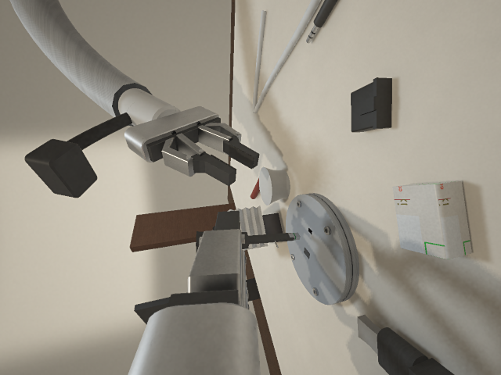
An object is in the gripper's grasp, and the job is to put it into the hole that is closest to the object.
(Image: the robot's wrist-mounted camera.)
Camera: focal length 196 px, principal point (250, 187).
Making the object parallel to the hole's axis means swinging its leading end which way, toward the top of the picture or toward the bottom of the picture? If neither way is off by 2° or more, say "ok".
up
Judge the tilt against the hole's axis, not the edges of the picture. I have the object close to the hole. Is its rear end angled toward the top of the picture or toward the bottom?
Top
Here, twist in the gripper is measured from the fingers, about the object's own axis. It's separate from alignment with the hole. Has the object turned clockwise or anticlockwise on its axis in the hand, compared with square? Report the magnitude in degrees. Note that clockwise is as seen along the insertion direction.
Can't tell exactly from this view: probably between 57° clockwise and 17° anticlockwise. I'd look again from closer, or from another side.
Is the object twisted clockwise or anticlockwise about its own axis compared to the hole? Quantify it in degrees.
Unclear from this view: somewhere between 32° clockwise and 41° anticlockwise. A closer look or another angle would help.
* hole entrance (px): (310, 231)
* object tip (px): (298, 236)
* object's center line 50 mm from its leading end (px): (236, 240)
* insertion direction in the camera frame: [0.96, -0.10, 0.25]
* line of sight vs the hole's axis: 61°
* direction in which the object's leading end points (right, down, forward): [0.97, -0.02, 0.22]
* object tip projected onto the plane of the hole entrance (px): (309, 234)
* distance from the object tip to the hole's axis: 3 mm
